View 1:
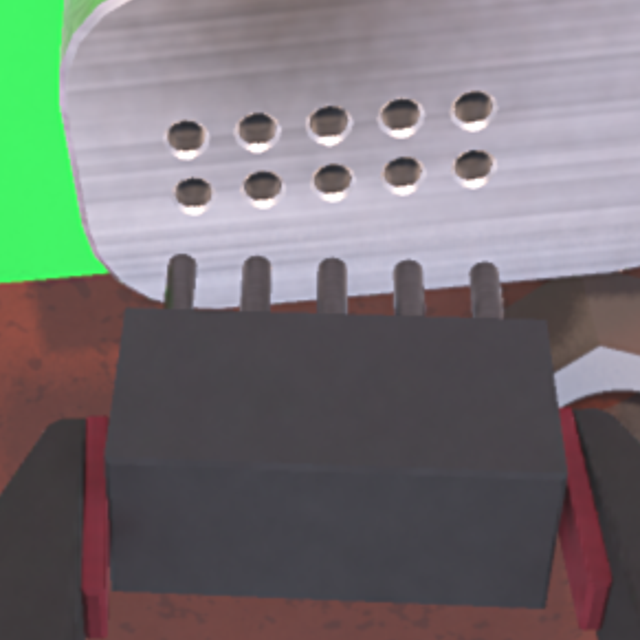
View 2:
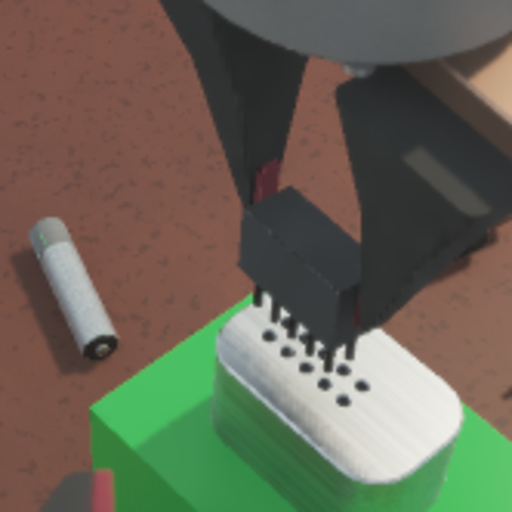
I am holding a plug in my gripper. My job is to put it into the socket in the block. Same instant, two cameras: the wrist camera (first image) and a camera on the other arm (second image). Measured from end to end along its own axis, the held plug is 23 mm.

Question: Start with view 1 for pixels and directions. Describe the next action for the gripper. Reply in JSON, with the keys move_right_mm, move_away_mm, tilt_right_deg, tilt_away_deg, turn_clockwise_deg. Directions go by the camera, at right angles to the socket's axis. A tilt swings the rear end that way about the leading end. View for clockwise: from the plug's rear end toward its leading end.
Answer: {"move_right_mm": 1.2, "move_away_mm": -3.8, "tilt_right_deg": 4, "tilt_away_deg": 4, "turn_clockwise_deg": -5}
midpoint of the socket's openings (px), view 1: (331, 153)
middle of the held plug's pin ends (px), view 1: (330, 299)
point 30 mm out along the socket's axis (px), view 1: (367, 453)
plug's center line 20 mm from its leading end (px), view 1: (330, 501)
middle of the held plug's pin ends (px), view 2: (302, 330)
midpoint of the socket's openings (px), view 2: (315, 360)
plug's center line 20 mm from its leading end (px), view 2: (312, 250)
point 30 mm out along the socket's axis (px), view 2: (332, 256)
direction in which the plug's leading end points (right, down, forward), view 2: [-0.02, 0.64, 0.77]
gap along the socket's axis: 11 mm
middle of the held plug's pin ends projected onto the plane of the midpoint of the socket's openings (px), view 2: (297, 367)
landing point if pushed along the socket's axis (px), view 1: (319, 197)
